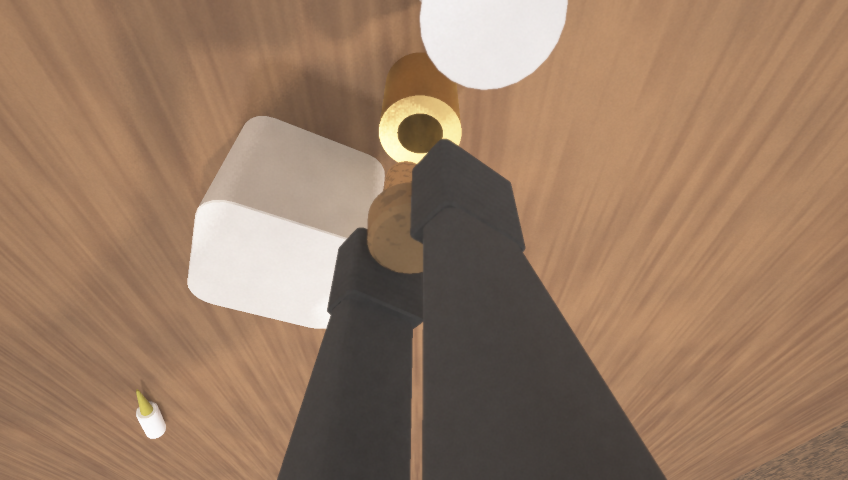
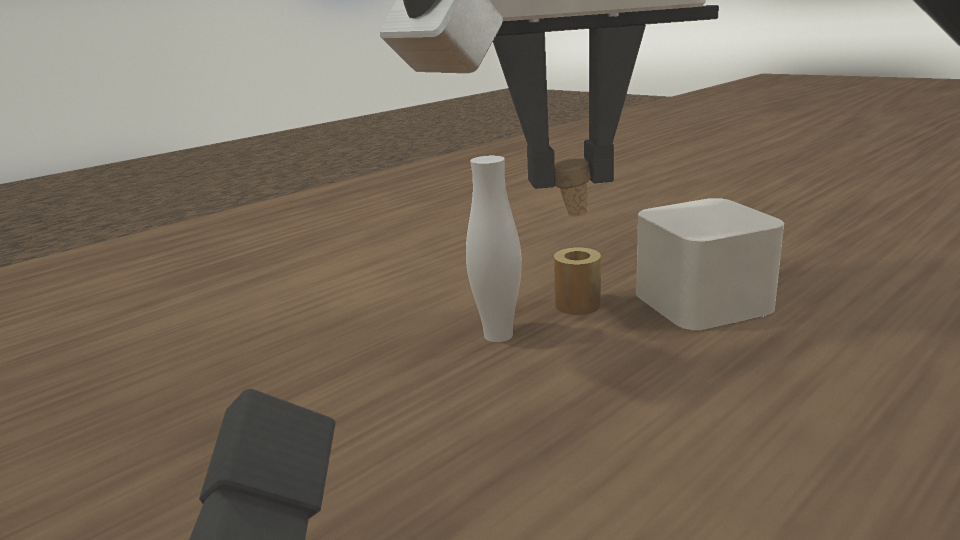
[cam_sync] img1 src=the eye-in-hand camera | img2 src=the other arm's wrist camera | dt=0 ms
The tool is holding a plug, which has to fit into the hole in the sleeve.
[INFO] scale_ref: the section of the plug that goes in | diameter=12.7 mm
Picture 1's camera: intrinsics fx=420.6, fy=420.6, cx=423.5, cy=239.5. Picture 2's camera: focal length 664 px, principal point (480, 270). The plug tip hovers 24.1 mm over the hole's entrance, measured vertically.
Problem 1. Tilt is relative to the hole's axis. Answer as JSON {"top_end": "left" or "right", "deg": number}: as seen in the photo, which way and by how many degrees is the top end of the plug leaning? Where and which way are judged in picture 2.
{"top_end": "left", "deg": 9}
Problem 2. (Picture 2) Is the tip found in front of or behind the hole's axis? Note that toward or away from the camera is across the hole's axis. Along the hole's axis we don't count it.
in front
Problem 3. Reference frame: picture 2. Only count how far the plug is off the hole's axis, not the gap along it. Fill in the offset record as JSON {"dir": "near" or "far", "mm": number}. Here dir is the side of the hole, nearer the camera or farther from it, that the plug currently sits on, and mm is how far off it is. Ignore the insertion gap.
{"dir": "near", "mm": 4.2}
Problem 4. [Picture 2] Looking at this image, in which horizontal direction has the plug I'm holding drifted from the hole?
To the right.
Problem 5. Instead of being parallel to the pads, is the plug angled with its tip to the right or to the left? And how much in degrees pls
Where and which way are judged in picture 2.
right, 9°
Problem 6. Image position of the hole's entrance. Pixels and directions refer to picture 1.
(420, 134)
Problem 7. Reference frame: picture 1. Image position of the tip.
(405, 178)
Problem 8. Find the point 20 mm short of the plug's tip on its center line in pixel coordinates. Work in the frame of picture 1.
(411, 228)
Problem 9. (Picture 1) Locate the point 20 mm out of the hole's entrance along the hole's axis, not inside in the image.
(419, 177)
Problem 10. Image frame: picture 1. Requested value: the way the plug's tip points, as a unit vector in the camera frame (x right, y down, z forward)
[-0.09, -0.62, 0.78]
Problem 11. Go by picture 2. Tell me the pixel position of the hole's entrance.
(577, 255)
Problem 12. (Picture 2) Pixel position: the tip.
(578, 212)
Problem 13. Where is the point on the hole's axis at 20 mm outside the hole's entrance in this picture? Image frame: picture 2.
(576, 218)
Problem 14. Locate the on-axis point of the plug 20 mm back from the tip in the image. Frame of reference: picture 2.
(570, 173)
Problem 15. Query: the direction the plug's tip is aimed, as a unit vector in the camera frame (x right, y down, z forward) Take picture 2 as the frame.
[0.23, 0.89, 0.39]
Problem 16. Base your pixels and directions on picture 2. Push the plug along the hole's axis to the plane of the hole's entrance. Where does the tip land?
(578, 258)
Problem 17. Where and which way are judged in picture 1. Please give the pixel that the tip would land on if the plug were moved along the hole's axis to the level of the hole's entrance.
(408, 125)
